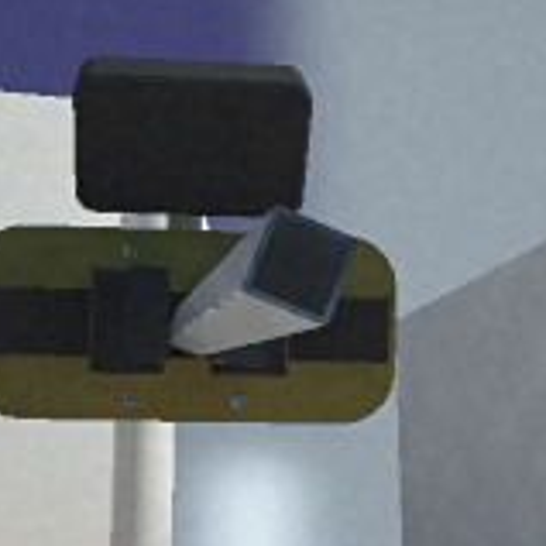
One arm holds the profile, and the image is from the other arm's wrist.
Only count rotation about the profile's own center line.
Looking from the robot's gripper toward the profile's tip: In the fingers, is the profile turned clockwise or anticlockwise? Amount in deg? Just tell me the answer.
21° anticlockwise
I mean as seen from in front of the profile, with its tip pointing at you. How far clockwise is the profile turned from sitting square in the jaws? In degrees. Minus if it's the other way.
21
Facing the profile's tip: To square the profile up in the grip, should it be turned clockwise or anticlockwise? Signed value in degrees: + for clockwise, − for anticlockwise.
-21
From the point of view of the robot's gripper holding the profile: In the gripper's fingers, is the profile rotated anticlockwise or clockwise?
anticlockwise
